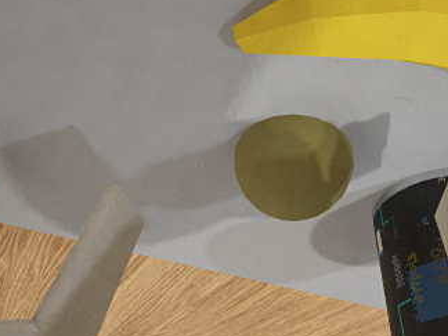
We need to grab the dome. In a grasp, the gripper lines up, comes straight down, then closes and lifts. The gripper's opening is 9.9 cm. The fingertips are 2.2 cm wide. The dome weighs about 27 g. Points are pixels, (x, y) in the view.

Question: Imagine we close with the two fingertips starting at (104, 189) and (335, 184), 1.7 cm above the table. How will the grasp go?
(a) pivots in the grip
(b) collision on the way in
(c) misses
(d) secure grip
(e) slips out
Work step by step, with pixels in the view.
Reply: Way in: a finger hits the dome at (338, 194).
Answer: b
